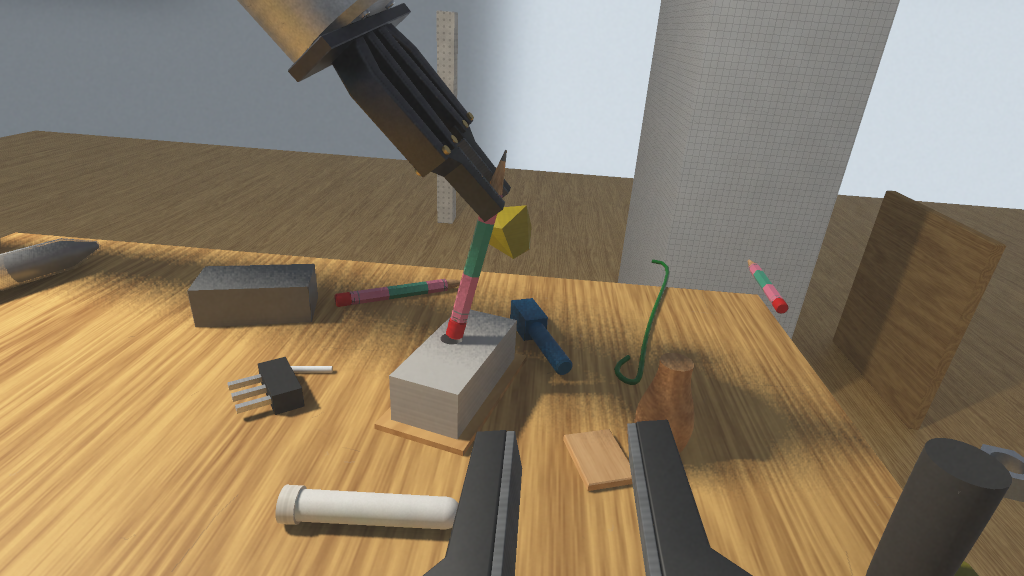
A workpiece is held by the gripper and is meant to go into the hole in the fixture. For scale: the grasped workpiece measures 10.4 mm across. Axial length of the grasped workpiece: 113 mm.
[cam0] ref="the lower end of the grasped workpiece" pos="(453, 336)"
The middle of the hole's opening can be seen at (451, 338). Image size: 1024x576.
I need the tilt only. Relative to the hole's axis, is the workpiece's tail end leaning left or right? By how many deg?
Right, 14°
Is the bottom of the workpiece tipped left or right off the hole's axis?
Left
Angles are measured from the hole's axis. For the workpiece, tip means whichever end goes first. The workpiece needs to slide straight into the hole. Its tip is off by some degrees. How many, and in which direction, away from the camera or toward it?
6 degrees, toward the camera.
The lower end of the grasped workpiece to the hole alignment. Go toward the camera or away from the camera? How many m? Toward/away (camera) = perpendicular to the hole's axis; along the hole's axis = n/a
Away, 0.002 m
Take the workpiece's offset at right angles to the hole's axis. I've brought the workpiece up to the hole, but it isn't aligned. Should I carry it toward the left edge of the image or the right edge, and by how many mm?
The left edge, 1 mm
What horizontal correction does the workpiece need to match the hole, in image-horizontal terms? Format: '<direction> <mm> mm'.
left 1 mm
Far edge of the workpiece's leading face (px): (453, 333)
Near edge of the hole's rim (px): (451, 344)
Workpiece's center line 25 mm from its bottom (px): (464, 298)
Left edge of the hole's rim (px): (440, 338)
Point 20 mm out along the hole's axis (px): (452, 309)
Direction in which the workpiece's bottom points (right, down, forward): [-0.29, 0.91, 0.30]
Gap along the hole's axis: 0.002 m
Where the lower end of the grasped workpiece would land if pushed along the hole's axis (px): (453, 339)
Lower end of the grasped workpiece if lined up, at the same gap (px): (451, 334)
